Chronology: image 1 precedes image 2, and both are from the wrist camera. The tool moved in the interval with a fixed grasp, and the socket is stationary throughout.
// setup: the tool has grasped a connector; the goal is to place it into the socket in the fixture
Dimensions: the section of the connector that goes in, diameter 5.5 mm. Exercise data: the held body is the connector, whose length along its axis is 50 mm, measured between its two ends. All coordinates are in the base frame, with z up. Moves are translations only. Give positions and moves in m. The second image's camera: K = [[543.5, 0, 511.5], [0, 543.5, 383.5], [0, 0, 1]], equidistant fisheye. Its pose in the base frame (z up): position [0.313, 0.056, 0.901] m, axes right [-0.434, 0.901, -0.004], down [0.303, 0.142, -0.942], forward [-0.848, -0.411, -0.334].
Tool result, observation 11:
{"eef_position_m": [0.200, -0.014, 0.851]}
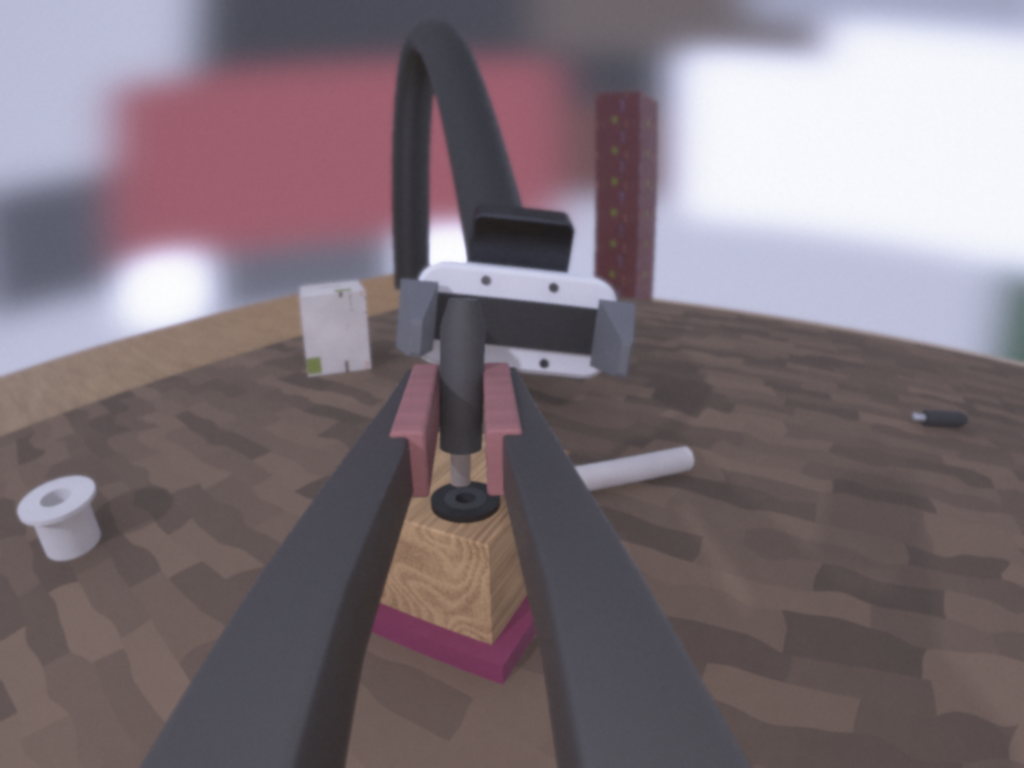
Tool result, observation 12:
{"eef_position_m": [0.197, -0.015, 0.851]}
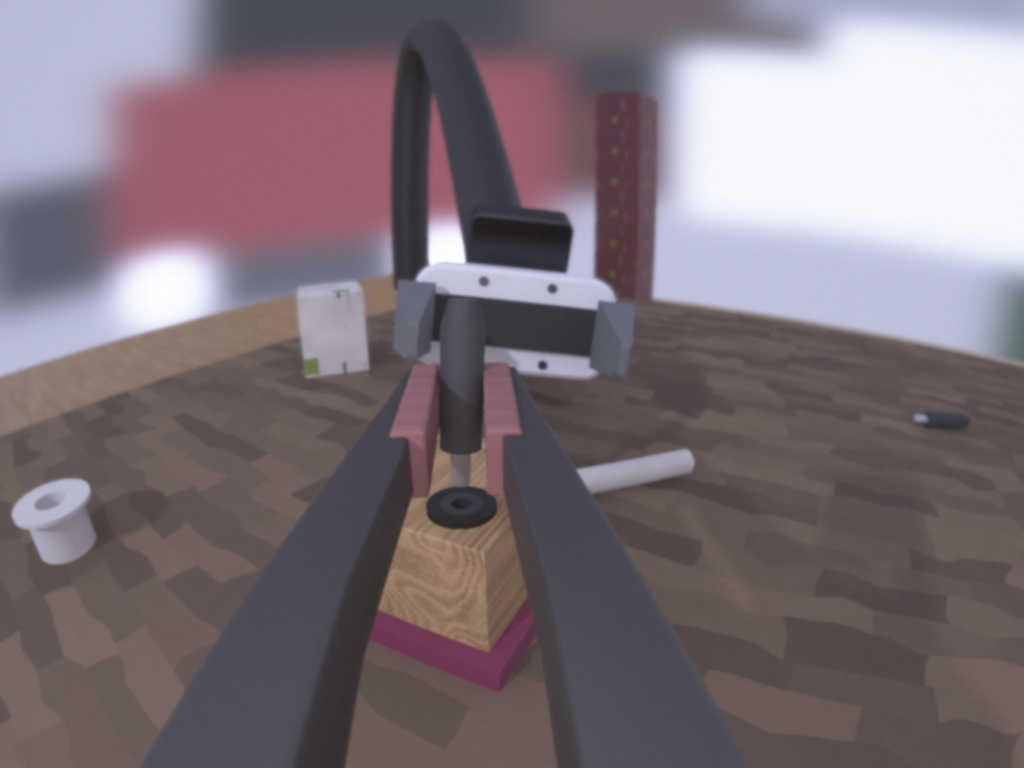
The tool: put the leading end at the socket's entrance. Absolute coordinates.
[0.198, -0.014, 0.846]
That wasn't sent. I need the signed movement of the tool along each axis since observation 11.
[-0.003, -0.001, 0.000]
